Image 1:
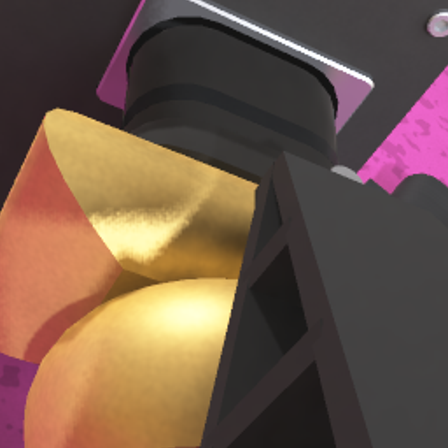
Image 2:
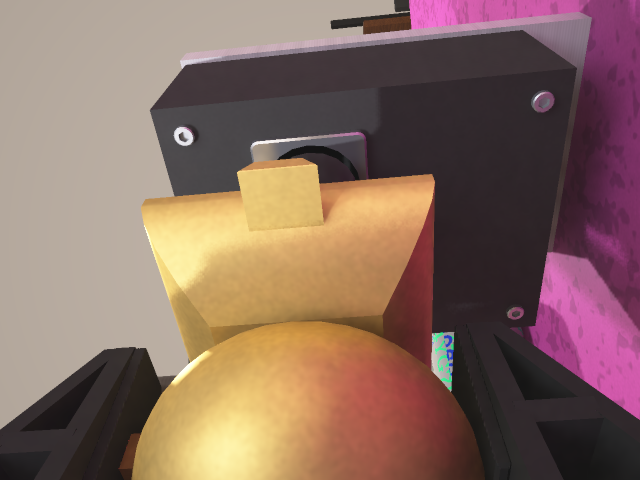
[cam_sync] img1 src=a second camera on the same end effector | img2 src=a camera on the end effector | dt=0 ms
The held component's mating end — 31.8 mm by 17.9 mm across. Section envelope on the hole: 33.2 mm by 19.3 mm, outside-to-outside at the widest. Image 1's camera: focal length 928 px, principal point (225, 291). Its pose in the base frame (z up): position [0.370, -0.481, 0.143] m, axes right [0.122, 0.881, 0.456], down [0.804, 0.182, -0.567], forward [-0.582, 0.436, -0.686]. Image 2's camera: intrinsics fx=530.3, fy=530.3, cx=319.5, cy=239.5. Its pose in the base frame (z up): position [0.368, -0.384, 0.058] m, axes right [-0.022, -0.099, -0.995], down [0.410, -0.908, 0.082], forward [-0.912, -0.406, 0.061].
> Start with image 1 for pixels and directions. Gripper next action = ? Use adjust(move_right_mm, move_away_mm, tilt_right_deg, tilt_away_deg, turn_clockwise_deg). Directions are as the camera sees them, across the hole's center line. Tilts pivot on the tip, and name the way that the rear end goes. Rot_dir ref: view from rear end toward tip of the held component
adjust(0.1, 0.0, 0, 0, 0)

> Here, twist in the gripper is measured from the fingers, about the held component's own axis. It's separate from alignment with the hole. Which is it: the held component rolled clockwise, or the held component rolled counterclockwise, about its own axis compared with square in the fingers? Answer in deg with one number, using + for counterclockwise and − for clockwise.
0

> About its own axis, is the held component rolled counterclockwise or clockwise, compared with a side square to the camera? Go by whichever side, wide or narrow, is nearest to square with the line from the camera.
Clockwise
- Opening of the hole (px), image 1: (233, 91)
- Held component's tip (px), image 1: (233, 92)
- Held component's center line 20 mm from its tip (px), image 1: (231, 185)
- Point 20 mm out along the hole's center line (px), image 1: (231, 184)
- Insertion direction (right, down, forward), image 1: [0.02, -0.76, 0.64]
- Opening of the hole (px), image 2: (316, 218)
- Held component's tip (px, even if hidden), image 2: (316, 219)
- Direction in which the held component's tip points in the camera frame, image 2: [0.01, -0.55, 0.84]
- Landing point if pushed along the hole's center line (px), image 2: (316, 219)
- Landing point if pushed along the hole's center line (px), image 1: (233, 91)
